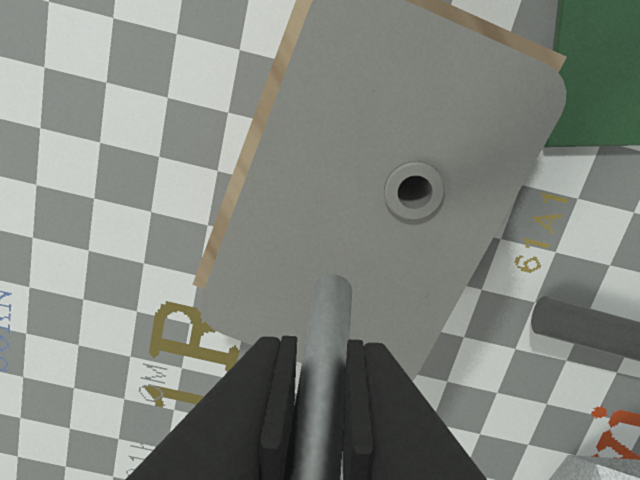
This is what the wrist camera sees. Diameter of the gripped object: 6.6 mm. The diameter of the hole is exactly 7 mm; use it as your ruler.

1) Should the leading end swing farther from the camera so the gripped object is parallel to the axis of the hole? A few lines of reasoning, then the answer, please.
If it were straight, the gripped object would be seen about 25° from end-on
It's seen about 34° from end-on
Its rear end leans 34 - 25 = 9° farther from the camera, so its leading end points closer to the camera
=> Yes

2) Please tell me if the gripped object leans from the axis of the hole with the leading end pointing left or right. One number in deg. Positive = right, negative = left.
5

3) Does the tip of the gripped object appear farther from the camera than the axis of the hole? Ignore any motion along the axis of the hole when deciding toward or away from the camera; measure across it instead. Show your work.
Leading end at (333, 287), hole at (414, 192)
Gap along the axis ≈ 20.9 mm
Pushed straight in, it lands at (334, 244)
Its miss has a component of 37.5 px farther from the camera
Scale that way ≈ 4.65 px/mm
Offset = 37.5 / 4.65 = 8.1 mm
=> Yes

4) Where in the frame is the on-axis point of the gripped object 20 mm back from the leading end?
(324, 364)

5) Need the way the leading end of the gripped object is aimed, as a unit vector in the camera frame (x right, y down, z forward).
[0.08, -0.49, 0.87]
